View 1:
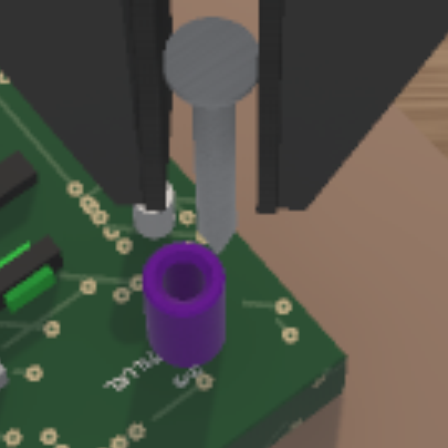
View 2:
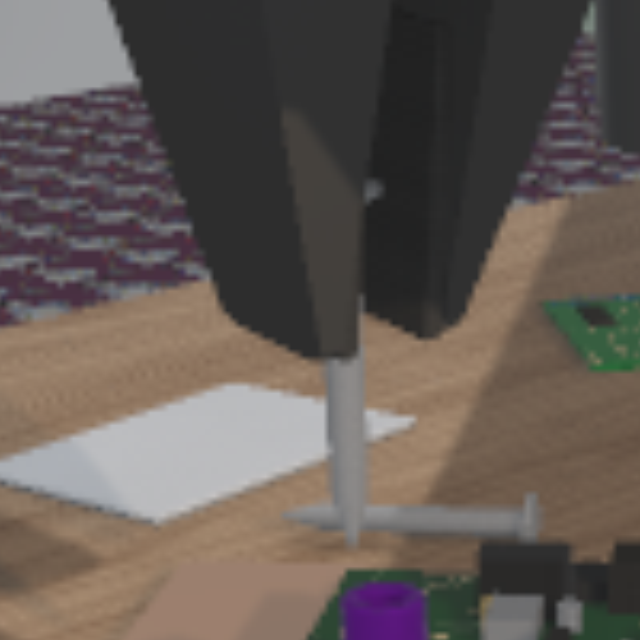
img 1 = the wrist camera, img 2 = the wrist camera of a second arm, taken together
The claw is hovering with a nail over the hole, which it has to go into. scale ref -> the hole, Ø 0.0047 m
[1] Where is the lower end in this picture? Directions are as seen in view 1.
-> (217, 251)

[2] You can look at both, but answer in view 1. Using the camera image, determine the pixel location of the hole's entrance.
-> (183, 277)

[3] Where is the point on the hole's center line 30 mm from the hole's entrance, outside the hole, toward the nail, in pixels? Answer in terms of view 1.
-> (174, 142)

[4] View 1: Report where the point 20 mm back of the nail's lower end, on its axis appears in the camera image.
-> (215, 160)

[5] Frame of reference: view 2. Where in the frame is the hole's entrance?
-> (383, 595)

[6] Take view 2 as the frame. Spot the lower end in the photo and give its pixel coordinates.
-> (352, 547)

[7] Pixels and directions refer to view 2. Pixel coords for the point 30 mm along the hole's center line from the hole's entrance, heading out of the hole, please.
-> (371, 325)

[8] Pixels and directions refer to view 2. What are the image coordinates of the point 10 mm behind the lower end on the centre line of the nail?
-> (348, 457)

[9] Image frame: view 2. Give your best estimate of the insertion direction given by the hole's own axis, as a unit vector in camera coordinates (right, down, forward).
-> [0.05, 0.97, 0.24]

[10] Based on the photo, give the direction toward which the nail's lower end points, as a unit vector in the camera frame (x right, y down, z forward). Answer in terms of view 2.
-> [0.05, 0.97, 0.24]

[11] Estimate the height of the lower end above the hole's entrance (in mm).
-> 6.5

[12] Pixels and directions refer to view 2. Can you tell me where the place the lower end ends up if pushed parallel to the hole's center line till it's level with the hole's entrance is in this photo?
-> (355, 605)

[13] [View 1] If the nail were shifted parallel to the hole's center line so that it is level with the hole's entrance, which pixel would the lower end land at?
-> (218, 277)
